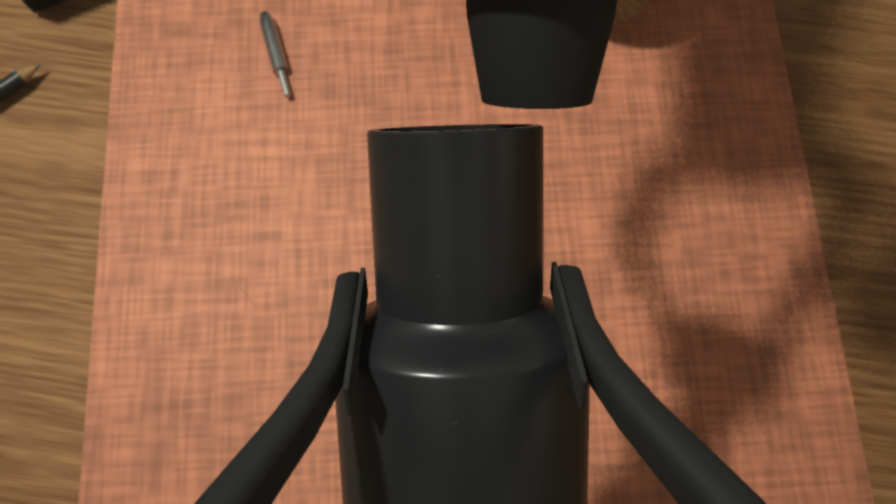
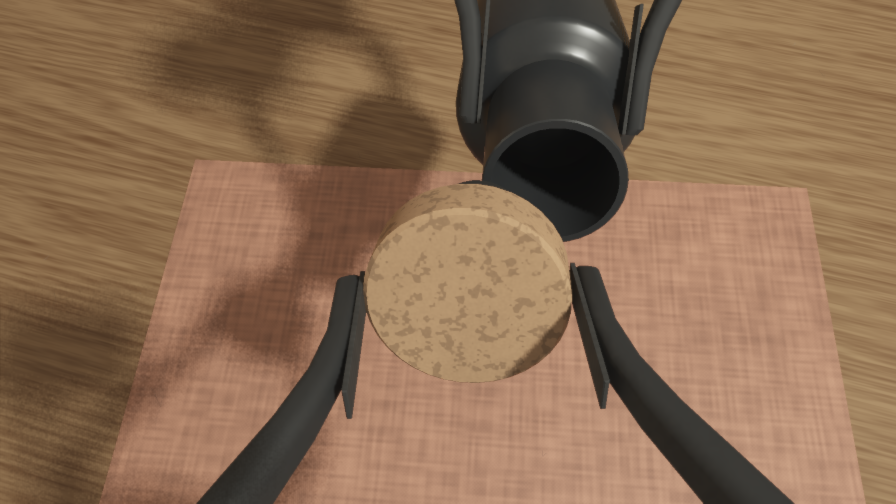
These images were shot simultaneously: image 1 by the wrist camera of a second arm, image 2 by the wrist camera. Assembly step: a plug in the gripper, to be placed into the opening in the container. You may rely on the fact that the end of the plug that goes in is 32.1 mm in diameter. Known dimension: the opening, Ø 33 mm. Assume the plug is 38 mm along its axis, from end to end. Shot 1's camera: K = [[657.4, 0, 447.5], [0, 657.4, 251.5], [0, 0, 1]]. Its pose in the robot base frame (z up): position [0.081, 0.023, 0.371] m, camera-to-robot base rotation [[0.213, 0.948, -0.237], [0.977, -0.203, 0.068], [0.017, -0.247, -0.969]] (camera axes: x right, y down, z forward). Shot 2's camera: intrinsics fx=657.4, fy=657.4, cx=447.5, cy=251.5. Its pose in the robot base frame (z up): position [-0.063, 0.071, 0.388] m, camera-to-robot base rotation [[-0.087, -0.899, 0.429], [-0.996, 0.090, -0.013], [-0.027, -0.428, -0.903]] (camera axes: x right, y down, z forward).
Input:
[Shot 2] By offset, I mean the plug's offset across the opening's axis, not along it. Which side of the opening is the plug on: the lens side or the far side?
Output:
the far side
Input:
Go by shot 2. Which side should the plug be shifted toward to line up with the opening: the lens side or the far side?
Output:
the lens side
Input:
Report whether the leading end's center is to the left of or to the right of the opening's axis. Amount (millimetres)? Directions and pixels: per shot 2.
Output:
19.8 mm left
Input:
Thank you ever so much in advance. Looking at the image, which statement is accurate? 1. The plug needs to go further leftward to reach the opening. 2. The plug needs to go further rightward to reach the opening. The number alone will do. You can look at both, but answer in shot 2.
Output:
2
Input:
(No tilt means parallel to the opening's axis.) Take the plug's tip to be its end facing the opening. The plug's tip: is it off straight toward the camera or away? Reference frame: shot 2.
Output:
Away, by 8°.
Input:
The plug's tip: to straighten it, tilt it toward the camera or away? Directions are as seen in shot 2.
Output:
Toward, by 8°.
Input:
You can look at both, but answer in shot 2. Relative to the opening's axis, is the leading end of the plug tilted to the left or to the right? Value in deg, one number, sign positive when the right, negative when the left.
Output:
1
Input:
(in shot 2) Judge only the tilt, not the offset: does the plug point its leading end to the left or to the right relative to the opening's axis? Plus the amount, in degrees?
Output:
1 degree right
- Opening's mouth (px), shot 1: (454, 127)
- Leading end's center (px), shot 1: (536, 101)
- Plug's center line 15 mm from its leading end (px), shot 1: (539, 31)
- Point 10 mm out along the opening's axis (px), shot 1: (453, 79)
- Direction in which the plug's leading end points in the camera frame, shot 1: [0.00, 0.94, 0.35]
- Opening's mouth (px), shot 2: (554, 185)
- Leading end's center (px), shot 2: (477, 223)
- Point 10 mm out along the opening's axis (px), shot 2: (555, 207)
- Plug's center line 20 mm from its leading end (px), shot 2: (471, 262)
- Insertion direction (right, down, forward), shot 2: [0.09, -0.61, 0.79]
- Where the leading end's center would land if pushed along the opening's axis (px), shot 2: (478, 213)
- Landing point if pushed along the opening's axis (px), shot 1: (536, 123)
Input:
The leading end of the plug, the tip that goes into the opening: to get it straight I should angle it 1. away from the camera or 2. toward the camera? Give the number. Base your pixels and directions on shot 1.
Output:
2
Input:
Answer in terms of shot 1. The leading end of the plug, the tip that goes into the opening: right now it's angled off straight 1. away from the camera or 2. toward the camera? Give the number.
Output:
1
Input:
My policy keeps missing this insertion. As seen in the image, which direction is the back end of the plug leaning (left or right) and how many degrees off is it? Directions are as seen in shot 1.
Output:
Right, 2 degrees
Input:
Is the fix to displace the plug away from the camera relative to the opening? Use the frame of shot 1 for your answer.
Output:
No
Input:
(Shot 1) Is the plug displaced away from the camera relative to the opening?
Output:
Yes
